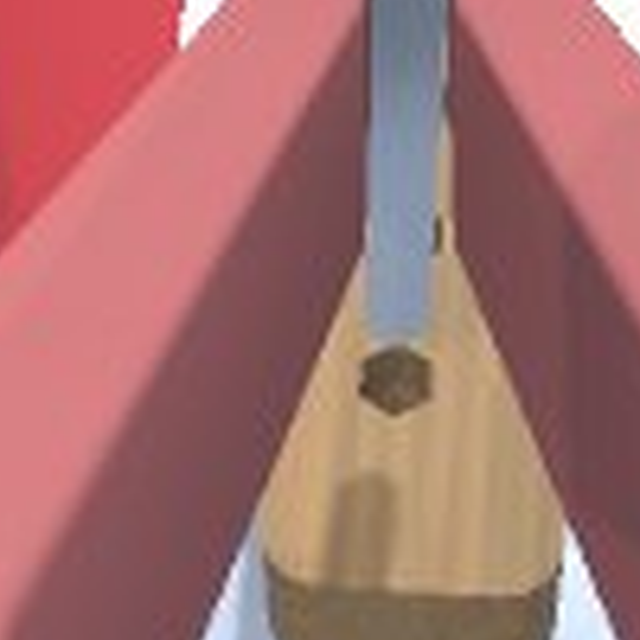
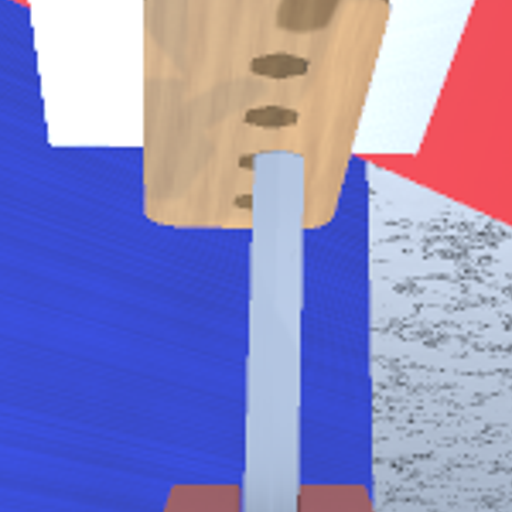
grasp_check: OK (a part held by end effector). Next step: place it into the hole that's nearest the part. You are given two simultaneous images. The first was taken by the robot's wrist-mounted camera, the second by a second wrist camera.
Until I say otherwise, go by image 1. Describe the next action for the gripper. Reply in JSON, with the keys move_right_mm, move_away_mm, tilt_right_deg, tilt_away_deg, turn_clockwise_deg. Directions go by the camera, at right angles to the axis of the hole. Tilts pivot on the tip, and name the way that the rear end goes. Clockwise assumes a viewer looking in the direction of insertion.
{"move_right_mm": 0.0, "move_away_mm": -0.1, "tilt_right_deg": -1, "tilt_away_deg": 0, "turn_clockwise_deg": 3}
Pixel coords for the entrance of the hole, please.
x=396, y=379
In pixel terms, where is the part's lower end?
x=396, y=317
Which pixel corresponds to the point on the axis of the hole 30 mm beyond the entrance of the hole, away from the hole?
x=397, y=162
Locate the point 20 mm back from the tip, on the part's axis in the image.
x=402, y=167
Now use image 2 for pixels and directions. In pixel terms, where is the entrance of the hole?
x=279, y=66
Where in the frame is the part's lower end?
x=279, y=158
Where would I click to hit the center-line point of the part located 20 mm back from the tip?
x=274, y=372
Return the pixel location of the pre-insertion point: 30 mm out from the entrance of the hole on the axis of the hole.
x=278, y=380
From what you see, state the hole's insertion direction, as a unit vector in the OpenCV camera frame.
[0.01, -0.92, 0.39]
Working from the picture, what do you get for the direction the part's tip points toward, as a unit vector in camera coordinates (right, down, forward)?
[0.02, -0.92, 0.39]
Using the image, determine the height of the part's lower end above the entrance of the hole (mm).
9
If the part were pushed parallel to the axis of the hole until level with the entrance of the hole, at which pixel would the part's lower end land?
x=279, y=66
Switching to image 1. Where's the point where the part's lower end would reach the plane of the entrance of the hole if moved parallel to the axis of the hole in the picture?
x=396, y=378
